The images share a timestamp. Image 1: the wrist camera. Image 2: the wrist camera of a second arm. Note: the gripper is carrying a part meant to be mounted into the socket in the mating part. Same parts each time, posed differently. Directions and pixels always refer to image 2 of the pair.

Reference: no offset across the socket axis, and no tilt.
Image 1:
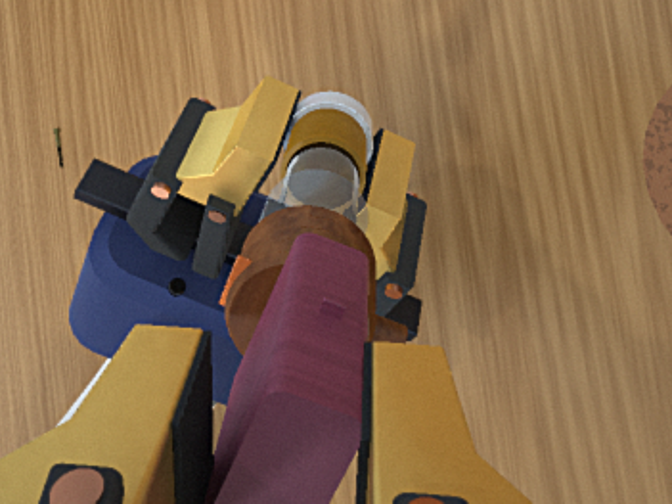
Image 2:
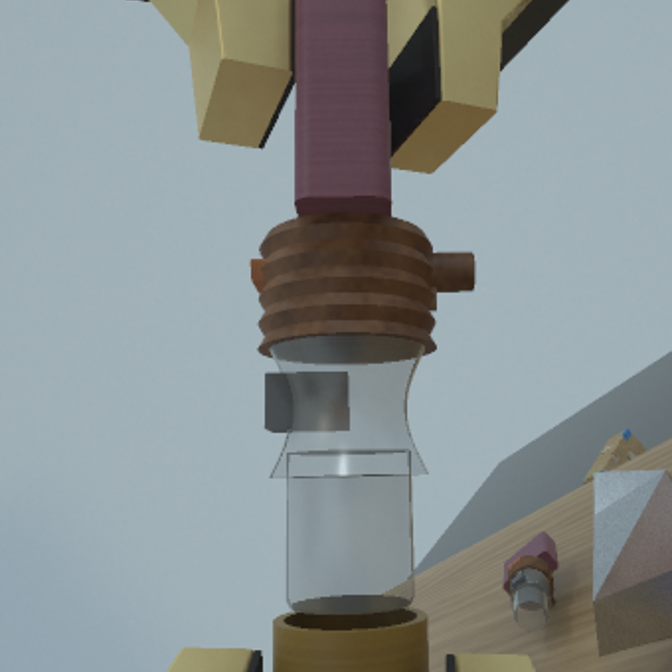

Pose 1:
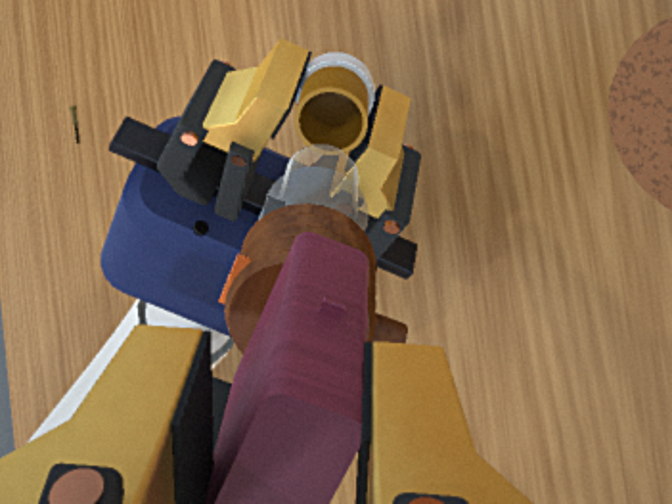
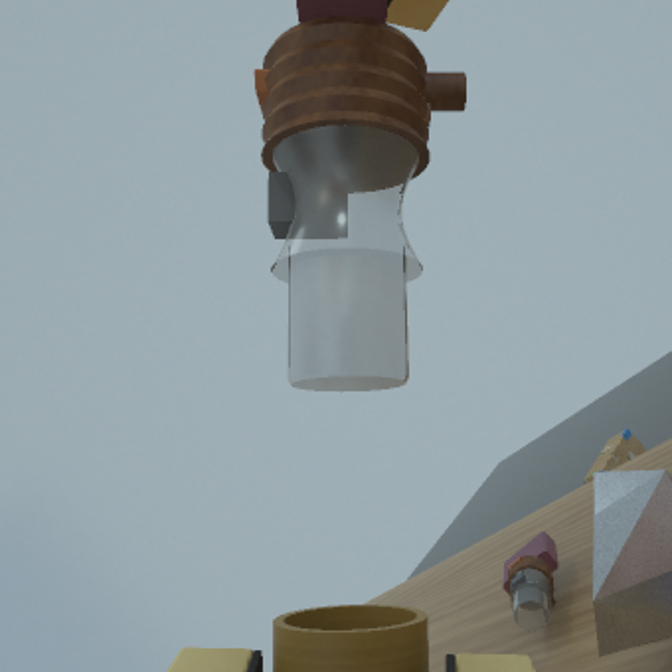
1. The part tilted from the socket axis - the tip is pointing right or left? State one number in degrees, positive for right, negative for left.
0
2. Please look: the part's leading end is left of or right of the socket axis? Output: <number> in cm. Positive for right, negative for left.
0.0
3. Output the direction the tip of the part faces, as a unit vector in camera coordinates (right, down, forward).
[0.02, 0.98, -0.22]
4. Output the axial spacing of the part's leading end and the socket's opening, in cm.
2.9 cm

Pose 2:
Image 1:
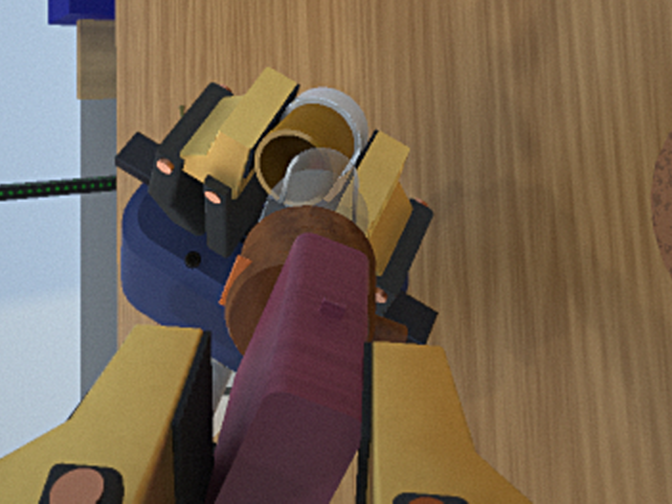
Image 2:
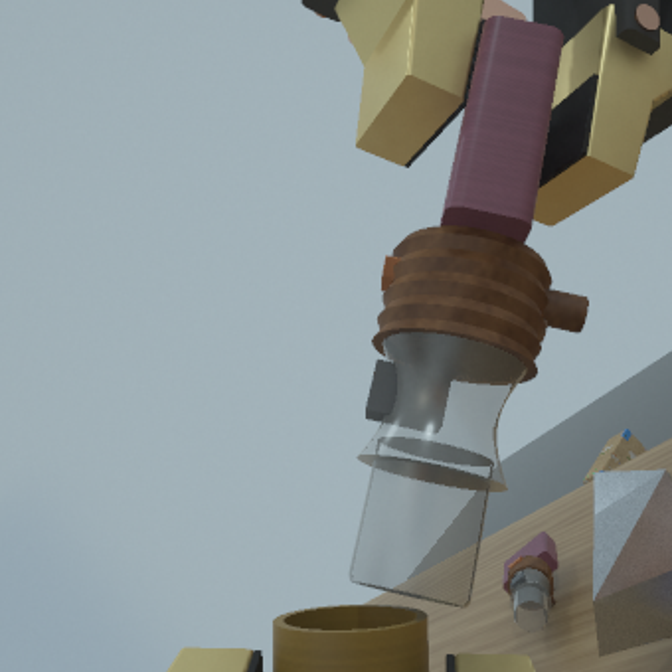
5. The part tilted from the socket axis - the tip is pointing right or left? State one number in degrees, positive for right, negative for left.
-14
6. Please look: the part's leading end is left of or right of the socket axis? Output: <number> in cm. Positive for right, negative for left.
+0.7
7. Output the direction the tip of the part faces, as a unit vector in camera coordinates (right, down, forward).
[-0.21, 0.93, -0.31]
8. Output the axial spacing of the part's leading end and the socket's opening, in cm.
0.2 cm

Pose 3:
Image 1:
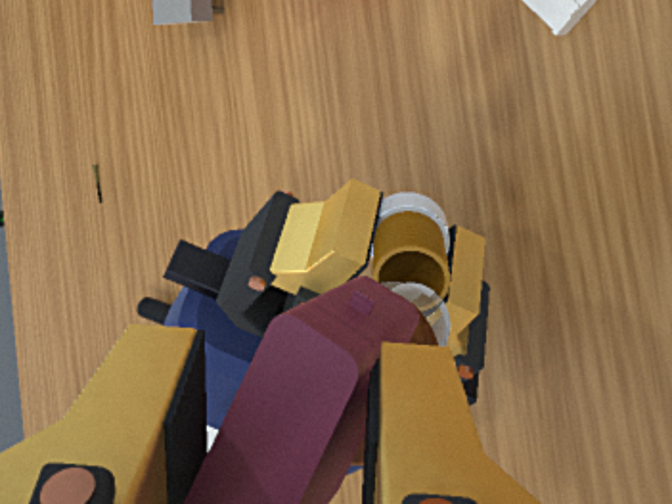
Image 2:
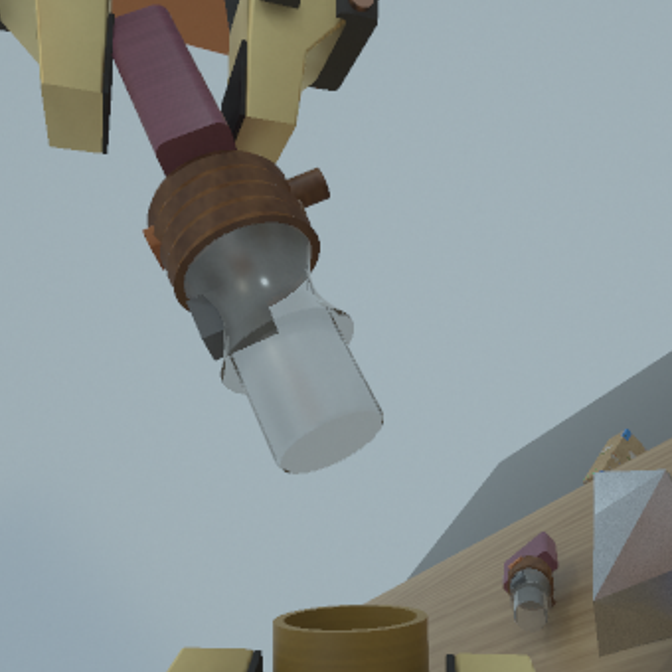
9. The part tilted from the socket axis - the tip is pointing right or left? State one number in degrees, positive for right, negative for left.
+24
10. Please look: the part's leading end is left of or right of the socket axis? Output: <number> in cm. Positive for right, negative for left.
-0.2
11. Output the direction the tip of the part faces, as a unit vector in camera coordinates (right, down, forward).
[0.45, 0.77, -0.46]
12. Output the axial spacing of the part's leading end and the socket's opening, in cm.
2.1 cm
